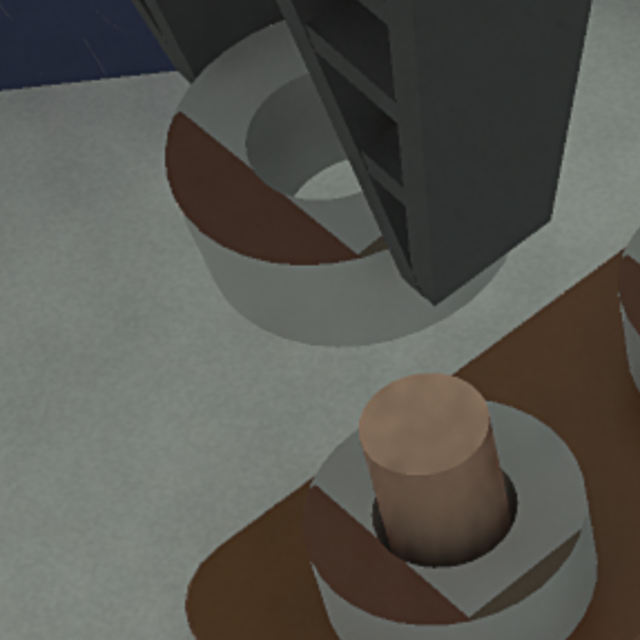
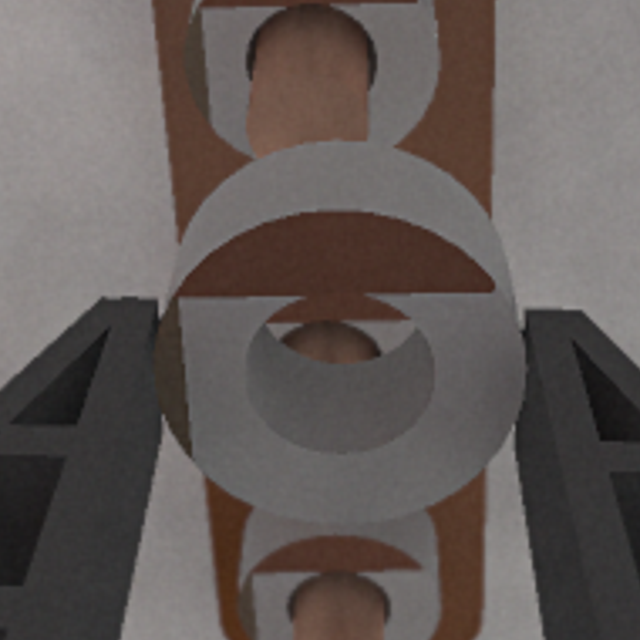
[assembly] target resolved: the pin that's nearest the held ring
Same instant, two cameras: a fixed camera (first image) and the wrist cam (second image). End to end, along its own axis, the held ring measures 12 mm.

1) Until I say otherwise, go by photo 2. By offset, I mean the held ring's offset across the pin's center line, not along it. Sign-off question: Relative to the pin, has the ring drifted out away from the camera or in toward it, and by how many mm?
Out away from the camera, 1.0 mm

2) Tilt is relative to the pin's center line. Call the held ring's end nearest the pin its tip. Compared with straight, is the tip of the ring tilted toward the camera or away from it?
The tip is tilted 5° away from the camera.

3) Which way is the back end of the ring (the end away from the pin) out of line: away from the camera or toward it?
Toward it

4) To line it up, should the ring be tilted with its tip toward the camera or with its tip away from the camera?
Tilt it 5° with its tip toward the camera.

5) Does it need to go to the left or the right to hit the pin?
left

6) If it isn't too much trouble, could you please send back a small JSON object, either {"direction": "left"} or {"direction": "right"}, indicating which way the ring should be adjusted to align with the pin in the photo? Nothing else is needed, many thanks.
{"direction": "left"}
